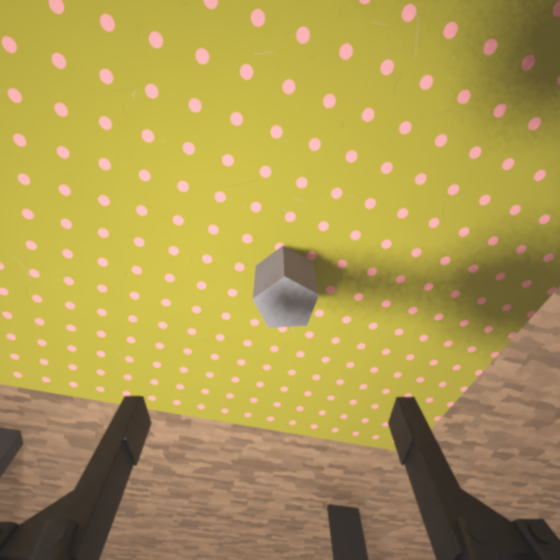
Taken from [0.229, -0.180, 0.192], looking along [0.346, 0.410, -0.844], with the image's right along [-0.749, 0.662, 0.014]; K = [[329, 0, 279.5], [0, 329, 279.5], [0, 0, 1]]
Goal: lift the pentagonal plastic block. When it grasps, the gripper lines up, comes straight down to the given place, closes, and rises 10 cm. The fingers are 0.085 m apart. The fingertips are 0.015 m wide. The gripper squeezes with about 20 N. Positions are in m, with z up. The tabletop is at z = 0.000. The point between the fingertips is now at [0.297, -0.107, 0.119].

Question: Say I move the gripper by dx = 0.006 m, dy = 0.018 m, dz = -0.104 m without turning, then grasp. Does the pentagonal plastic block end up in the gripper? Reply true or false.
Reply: true
